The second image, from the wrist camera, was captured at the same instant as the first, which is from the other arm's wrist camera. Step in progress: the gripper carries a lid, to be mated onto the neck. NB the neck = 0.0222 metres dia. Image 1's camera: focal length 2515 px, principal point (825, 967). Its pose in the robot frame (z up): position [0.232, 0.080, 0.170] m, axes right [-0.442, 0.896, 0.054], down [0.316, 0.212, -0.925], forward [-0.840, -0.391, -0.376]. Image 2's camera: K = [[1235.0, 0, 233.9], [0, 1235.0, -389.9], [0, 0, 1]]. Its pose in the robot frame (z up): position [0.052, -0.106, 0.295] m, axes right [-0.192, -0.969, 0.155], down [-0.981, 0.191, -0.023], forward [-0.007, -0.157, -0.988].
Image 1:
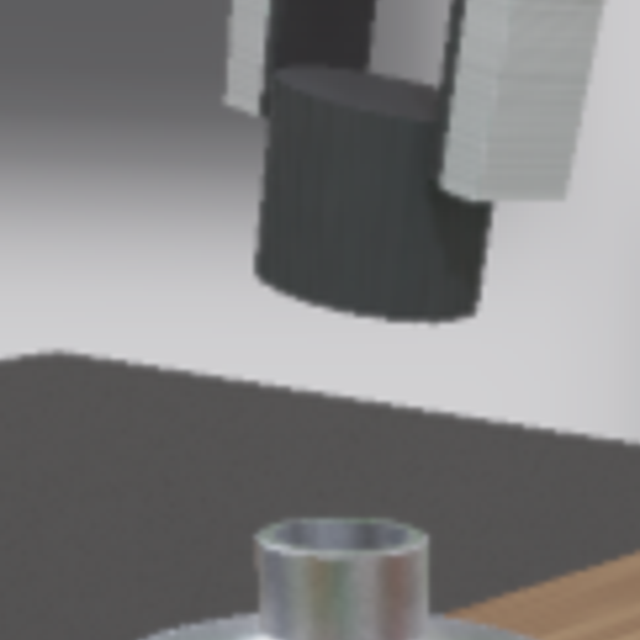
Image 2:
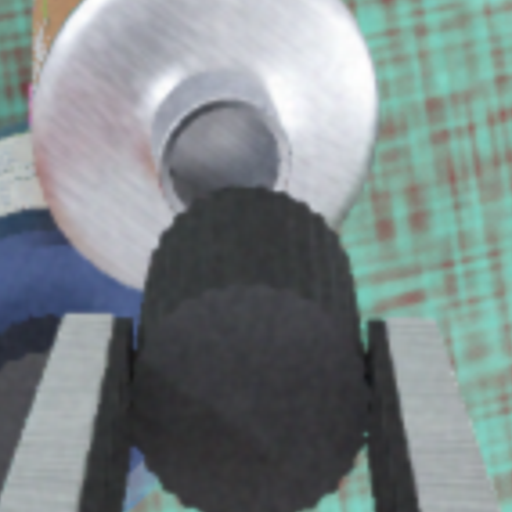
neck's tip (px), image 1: (342, 535)
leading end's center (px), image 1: (367, 290)
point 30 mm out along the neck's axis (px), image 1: (338, 302)
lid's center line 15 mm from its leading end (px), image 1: (381, 171)
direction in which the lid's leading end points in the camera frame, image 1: [-0.20, 0.87, 0.44]
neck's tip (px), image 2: (225, 165)
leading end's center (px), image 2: (249, 289)
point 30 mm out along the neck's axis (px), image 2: (257, 256)
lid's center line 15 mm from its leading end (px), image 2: (249, 356)
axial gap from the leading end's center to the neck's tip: 31 mm
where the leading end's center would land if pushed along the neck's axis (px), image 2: (217, 188)
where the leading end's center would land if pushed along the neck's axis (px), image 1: (370, 533)

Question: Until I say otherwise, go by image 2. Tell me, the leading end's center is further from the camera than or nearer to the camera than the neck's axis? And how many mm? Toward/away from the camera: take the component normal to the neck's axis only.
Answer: 3 mm further

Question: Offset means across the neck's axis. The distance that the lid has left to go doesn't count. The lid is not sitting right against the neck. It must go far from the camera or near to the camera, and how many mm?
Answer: Near to the camera, by 3 mm.

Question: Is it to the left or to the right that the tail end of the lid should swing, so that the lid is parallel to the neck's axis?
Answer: right

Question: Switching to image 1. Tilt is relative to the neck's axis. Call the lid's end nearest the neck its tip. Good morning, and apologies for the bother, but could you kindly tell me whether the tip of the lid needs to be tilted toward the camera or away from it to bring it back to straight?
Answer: Toward

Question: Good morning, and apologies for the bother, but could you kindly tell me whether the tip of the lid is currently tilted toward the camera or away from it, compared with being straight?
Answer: Away

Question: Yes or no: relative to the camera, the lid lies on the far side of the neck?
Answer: Yes

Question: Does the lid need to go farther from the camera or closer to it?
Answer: Closer to the camera, by 1 mm.
